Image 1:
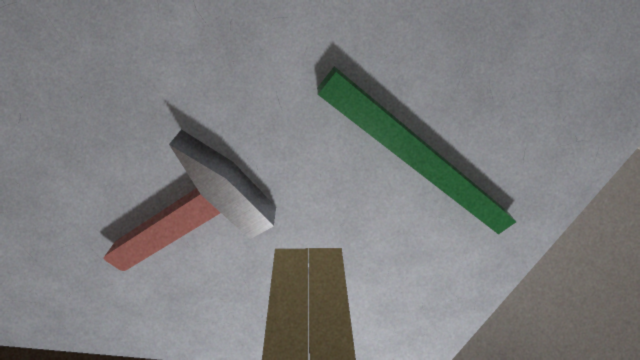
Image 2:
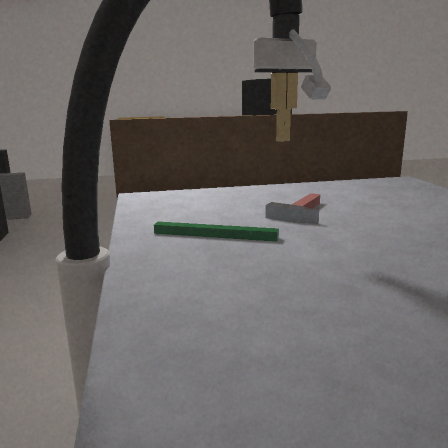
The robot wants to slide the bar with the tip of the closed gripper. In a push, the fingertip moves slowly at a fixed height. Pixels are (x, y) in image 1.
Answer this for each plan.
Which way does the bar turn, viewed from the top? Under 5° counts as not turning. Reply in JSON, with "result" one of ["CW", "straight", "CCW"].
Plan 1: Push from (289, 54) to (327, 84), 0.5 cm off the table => {"result": "straight"}
